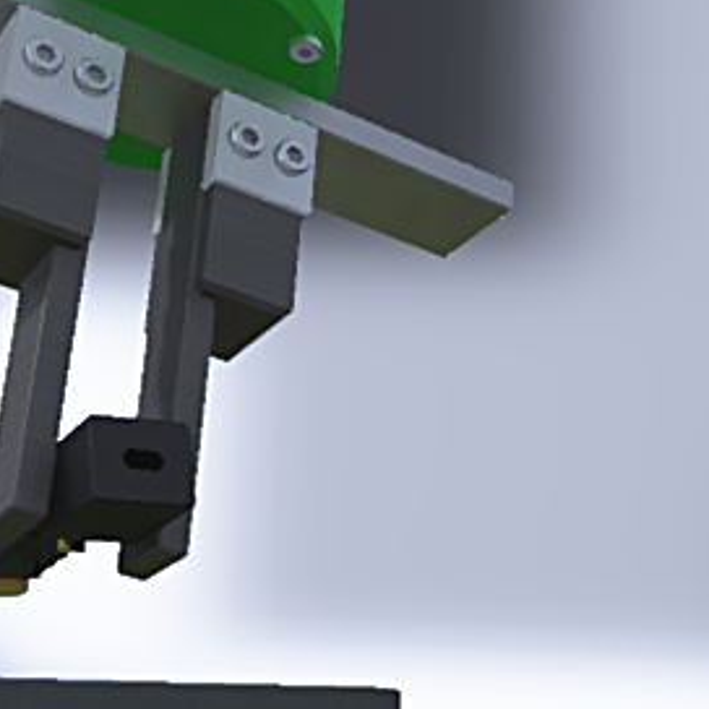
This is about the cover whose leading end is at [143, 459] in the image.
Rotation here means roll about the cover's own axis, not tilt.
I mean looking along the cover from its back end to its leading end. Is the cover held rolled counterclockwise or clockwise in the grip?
Clockwise
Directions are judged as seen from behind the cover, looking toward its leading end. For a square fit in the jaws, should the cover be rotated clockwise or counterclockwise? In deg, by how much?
Counterclockwise, 12°
